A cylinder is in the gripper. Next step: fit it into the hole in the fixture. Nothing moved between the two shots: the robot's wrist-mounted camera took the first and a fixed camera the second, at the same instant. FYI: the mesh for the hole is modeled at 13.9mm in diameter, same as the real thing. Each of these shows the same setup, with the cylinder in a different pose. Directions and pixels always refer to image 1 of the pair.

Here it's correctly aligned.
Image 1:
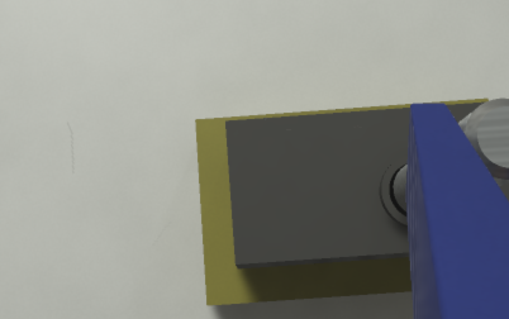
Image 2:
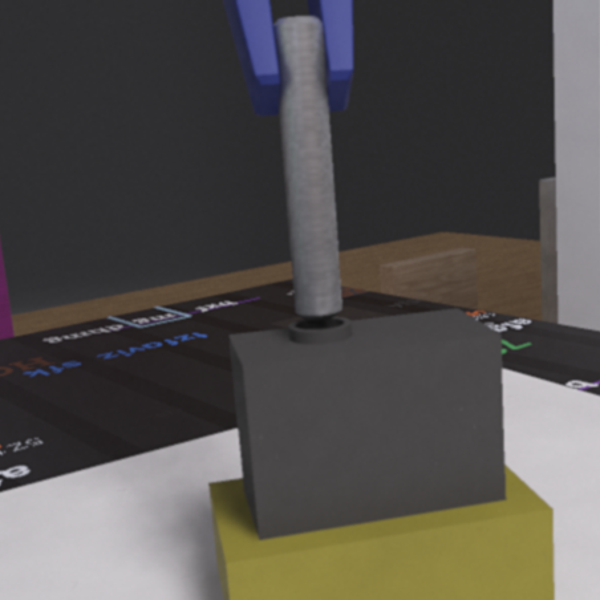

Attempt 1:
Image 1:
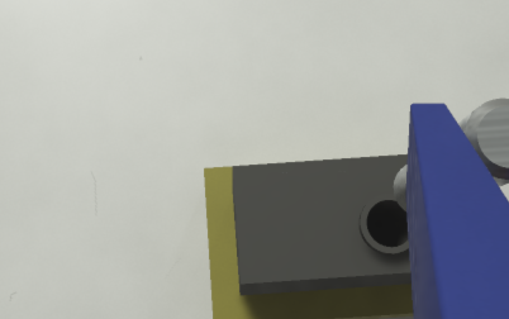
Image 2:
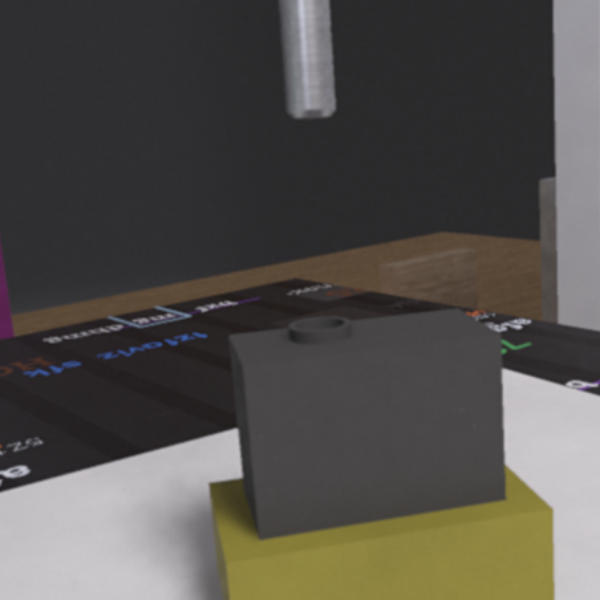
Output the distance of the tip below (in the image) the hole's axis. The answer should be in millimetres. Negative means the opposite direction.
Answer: 0.0
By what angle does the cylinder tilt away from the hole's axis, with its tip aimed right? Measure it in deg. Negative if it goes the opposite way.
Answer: +1
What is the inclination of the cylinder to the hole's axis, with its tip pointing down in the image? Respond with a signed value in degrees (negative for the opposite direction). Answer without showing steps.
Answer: -4
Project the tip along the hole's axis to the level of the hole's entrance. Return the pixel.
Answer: [383, 223]

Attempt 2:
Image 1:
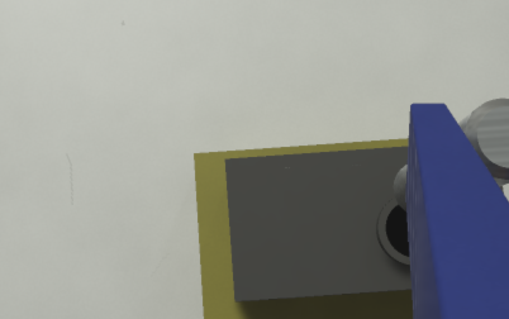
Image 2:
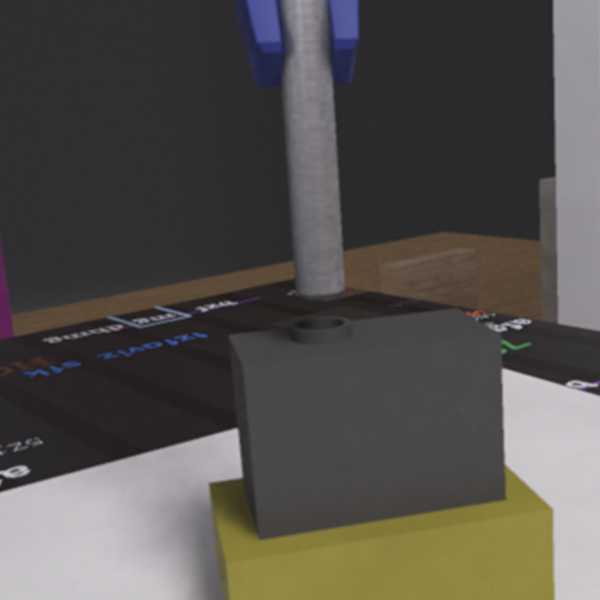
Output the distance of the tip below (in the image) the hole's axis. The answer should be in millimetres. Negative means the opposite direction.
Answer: -8.5
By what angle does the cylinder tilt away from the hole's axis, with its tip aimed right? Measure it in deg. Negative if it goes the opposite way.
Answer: +1
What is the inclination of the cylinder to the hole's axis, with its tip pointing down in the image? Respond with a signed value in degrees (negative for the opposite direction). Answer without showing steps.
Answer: -1
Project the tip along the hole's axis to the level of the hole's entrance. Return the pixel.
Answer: [412, 194]

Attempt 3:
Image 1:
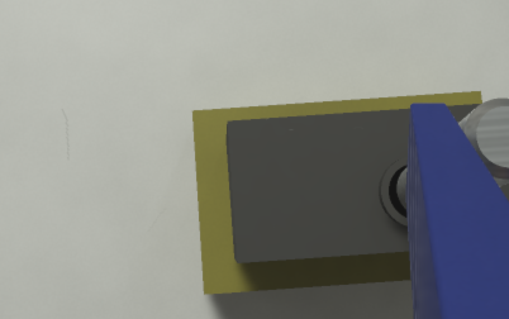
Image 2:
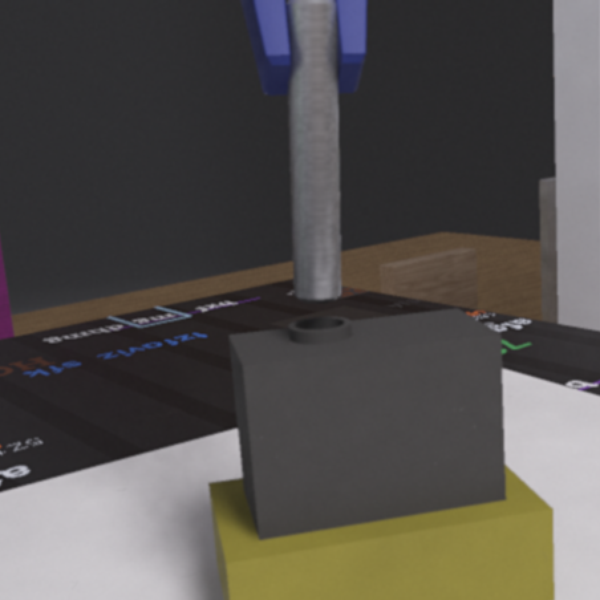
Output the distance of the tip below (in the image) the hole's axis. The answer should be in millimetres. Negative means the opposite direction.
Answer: 0.0
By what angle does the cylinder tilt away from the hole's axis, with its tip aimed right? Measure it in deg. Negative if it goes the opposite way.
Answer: +3
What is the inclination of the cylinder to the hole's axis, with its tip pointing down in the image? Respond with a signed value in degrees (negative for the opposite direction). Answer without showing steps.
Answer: +3
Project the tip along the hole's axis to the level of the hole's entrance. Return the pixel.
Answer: [417, 191]
